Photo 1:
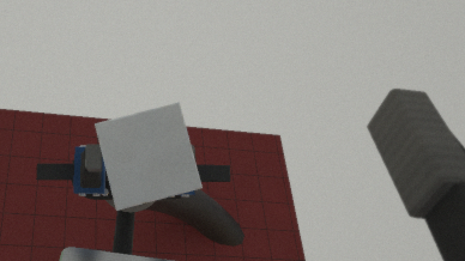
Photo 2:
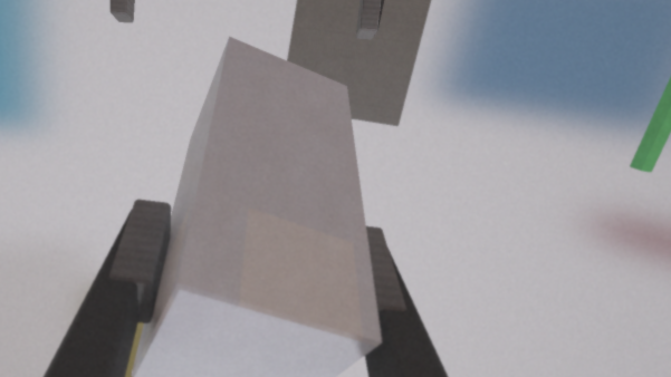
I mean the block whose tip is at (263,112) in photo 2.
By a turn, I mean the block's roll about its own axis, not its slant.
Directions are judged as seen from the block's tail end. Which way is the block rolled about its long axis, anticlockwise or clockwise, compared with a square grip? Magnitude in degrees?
15° clockwise
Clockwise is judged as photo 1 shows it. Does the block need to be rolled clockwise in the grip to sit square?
Yes
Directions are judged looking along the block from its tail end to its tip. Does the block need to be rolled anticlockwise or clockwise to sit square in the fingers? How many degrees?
15° anticlockwise
